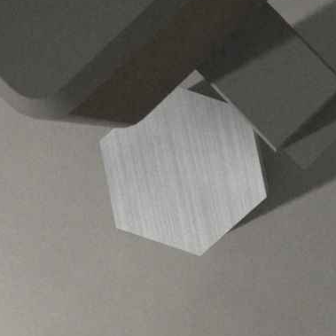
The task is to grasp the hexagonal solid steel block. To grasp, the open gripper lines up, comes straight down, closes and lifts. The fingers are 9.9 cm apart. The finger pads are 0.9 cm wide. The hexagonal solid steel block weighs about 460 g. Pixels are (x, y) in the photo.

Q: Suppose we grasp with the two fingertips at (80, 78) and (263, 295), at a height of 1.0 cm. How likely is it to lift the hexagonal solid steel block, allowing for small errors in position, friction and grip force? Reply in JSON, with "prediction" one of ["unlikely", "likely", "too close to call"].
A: {"prediction": "likely"}
